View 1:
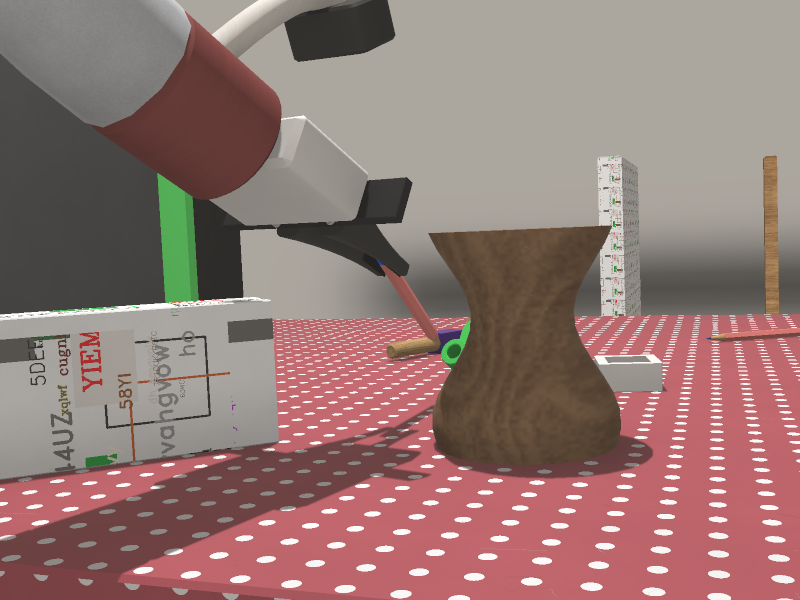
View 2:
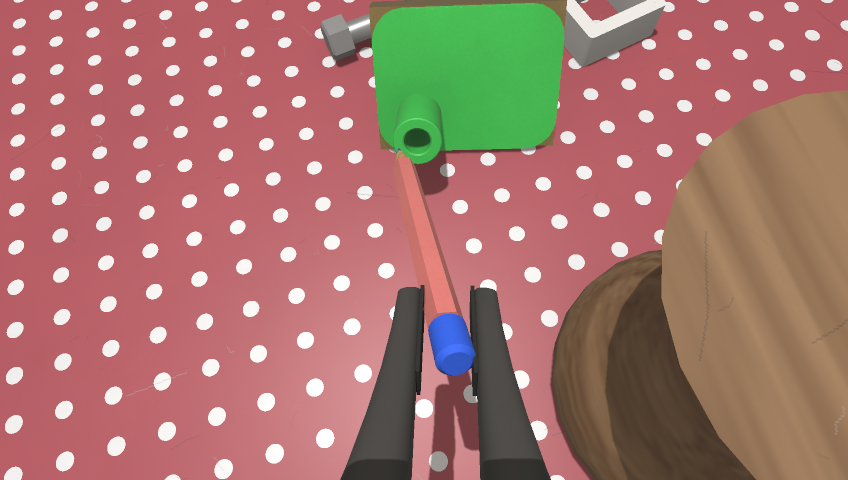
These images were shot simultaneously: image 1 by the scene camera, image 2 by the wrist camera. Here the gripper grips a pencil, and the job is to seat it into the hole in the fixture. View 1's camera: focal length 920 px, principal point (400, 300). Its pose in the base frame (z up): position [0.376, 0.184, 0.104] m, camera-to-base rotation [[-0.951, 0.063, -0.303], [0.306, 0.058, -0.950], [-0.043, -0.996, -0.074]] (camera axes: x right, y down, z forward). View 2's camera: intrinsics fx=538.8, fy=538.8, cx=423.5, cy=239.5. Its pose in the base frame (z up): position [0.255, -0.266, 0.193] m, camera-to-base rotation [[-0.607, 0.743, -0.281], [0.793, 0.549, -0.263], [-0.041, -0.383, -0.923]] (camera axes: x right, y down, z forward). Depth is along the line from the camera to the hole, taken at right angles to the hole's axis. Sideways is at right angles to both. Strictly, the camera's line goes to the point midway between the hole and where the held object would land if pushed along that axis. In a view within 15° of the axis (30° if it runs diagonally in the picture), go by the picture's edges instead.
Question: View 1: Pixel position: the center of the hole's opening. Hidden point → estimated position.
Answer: (453, 351)
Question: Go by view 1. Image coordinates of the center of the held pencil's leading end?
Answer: (440, 347)
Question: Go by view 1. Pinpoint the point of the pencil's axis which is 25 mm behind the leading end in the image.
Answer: (427, 326)
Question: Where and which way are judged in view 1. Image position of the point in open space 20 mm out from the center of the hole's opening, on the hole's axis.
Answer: (438, 335)
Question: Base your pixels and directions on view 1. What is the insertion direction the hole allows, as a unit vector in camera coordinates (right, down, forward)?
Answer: [0.49, 0.50, 0.72]
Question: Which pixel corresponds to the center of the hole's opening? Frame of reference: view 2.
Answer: (417, 142)
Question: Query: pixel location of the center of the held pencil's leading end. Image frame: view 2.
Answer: (398, 149)
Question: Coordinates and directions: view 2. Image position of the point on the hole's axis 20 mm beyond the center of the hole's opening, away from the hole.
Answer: (415, 166)
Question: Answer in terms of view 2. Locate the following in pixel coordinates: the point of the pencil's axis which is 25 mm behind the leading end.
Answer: (406, 178)
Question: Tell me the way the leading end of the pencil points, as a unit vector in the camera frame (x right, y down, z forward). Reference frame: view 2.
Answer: [-0.14, -0.50, 0.85]
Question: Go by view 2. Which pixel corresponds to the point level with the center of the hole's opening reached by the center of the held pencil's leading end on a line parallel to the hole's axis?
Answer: (399, 143)
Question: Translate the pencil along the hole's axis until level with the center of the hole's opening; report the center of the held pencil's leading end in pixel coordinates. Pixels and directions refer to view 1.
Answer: (444, 351)
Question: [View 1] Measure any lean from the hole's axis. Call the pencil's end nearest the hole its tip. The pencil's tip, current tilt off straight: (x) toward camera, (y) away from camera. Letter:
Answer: y
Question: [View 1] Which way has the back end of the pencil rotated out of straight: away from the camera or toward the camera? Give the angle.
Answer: Toward the camera, 6°
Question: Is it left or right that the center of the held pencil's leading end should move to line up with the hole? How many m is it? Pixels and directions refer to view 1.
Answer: 0.0038 m right
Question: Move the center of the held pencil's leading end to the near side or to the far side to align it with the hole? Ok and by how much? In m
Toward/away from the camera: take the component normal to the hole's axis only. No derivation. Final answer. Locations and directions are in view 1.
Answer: 0.0049 m to the near side
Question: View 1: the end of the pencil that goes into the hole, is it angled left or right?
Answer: left
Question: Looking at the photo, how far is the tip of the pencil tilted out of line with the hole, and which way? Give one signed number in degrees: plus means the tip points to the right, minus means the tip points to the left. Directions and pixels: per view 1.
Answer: -7°
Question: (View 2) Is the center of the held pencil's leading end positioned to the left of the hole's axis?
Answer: Yes
